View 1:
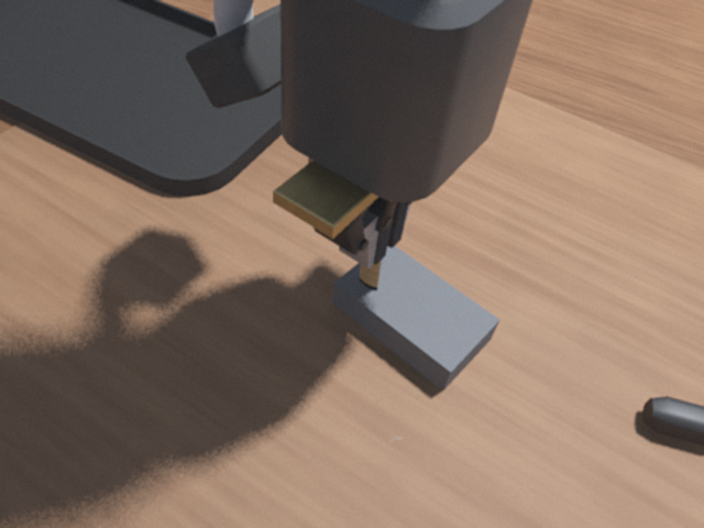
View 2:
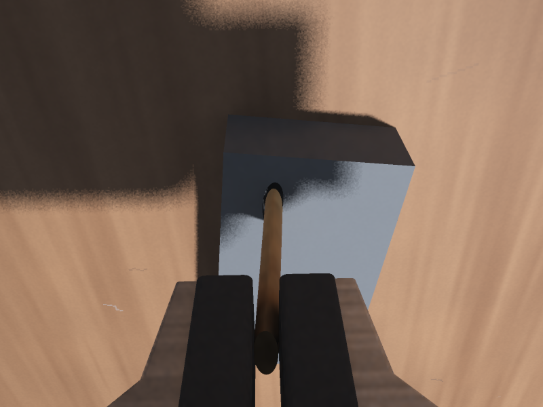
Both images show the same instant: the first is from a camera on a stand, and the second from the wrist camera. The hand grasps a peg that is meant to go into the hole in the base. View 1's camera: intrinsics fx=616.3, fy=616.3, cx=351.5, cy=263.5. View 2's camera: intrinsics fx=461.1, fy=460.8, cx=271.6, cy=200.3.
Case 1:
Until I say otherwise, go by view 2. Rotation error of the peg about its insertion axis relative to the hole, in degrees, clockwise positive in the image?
-6

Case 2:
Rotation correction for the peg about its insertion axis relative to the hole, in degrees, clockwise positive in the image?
+6
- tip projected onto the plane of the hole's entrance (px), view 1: (368, 283)

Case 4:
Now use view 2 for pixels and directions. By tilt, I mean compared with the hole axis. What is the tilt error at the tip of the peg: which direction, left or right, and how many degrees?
Right, 3°

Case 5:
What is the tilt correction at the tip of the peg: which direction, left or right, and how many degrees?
Left, 3°
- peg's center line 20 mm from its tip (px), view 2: (269, 283)
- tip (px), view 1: (368, 280)
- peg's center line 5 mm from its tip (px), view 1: (369, 274)
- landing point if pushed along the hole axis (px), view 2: (273, 203)
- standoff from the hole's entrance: 1.8 mm
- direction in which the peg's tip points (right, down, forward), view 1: [-0.04, 0.61, 0.79]
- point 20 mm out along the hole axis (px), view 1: (372, 254)
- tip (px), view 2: (273, 209)
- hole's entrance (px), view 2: (272, 204)
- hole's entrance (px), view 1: (368, 283)
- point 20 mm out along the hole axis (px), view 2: (275, 275)

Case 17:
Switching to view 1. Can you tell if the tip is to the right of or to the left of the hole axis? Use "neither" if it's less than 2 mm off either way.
neither
